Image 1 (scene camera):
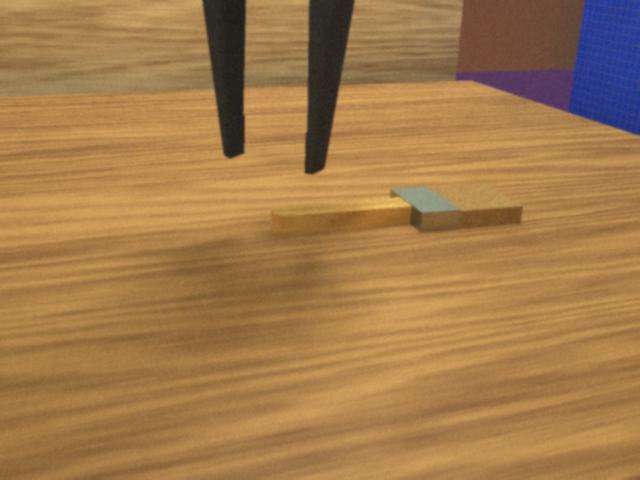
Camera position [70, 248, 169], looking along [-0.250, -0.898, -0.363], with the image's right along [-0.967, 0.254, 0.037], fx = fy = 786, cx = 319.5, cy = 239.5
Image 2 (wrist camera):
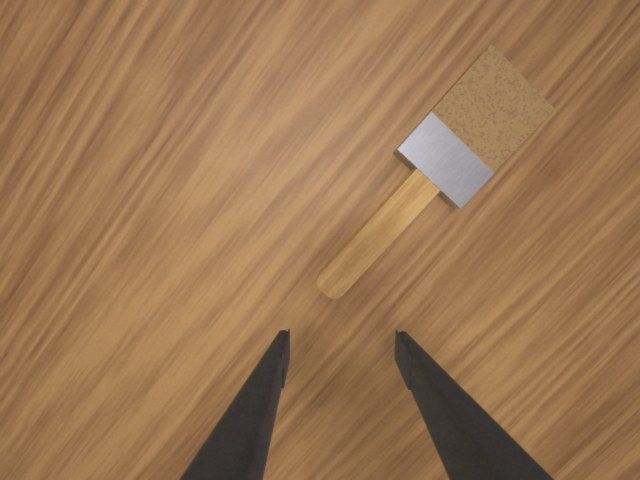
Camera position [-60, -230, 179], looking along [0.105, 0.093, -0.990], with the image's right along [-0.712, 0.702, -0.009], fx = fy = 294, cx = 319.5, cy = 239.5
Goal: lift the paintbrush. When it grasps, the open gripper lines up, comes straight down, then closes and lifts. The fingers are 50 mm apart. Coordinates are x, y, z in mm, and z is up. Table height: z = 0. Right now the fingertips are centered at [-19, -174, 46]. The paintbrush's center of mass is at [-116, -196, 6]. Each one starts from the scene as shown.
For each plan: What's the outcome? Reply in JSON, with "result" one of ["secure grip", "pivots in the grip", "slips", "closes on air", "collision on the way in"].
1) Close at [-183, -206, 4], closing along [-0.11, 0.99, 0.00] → {"result": "collision on the way in"}
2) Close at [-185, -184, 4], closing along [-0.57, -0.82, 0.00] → {"result": "slips"}
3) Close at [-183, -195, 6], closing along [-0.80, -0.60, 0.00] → {"result": "collision on the way in"}
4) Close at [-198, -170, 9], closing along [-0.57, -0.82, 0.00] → {"result": "closes on air"}
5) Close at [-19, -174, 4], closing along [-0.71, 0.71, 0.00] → {"result": "closes on air"}
